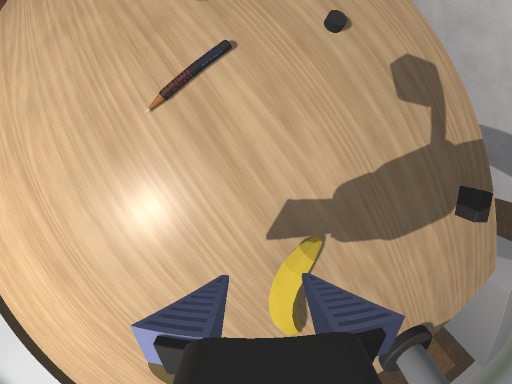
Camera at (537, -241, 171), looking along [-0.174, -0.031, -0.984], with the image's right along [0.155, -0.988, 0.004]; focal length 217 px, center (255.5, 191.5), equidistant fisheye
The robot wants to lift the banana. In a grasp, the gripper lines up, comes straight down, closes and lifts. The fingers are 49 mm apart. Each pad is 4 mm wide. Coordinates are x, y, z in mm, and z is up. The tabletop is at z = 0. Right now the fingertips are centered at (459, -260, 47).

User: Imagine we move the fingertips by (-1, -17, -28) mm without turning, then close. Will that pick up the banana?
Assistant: No.

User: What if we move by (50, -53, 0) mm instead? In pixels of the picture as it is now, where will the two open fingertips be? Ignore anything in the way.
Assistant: (324, 218) and (388, 214)

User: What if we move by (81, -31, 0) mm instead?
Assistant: (298, 162) and (372, 164)
